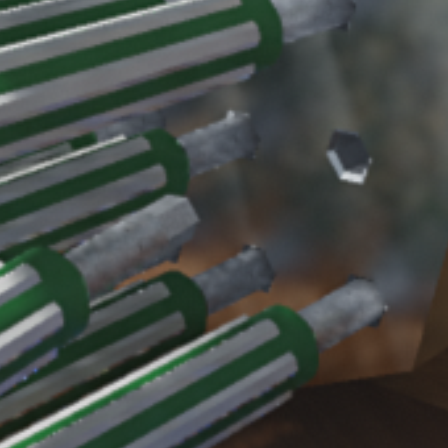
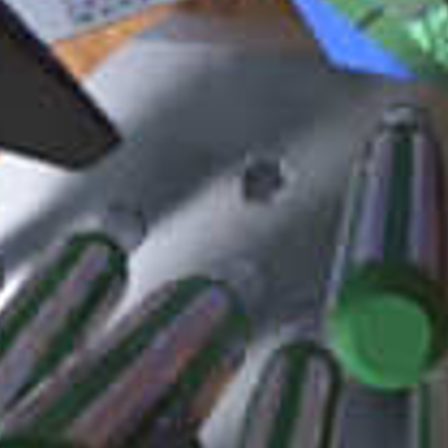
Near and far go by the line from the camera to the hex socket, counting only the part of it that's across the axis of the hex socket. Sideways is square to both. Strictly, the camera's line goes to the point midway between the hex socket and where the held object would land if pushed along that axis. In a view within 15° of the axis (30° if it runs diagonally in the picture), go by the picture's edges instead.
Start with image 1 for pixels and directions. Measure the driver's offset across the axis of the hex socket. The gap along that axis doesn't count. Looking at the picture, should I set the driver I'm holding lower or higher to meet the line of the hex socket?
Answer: lower
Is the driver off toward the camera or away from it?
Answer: away
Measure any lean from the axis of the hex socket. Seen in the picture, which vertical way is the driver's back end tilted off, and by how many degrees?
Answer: Down, 6°
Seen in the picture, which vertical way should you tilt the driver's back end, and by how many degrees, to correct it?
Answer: Up, 6°
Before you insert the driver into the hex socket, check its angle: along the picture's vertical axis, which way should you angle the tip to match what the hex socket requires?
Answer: Down
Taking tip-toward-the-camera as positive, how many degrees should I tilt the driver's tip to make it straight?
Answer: 9 degrees
